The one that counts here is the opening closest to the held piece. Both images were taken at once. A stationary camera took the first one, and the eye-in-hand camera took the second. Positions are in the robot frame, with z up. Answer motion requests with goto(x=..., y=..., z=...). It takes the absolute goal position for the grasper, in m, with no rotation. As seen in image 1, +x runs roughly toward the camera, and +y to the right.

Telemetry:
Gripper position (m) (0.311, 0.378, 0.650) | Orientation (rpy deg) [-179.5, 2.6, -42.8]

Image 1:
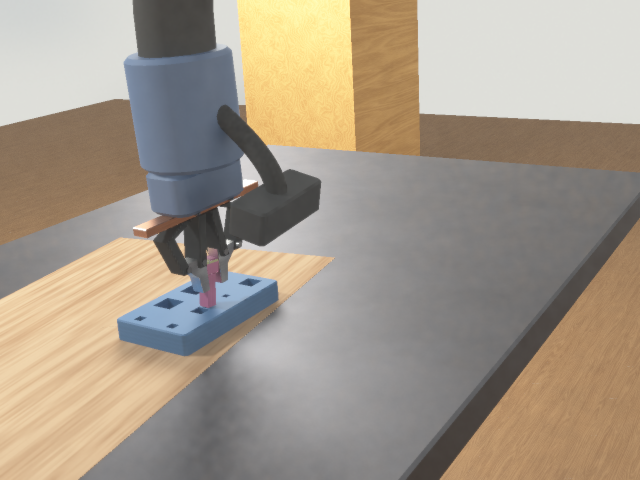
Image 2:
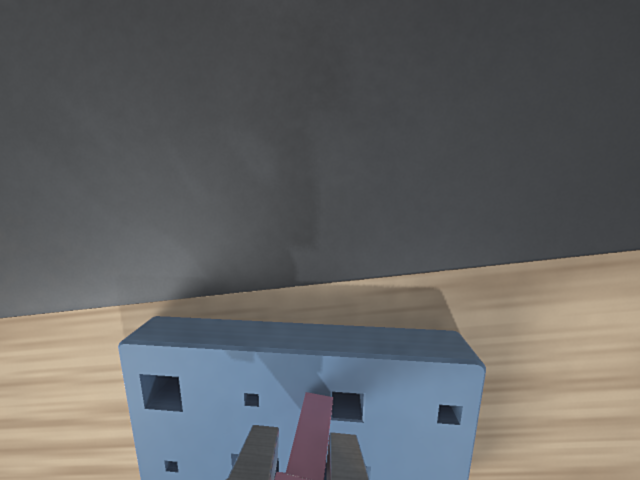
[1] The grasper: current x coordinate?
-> 0.311

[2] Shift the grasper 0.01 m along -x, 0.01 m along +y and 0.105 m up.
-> goto(x=0.301, y=0.388, z=0.755)
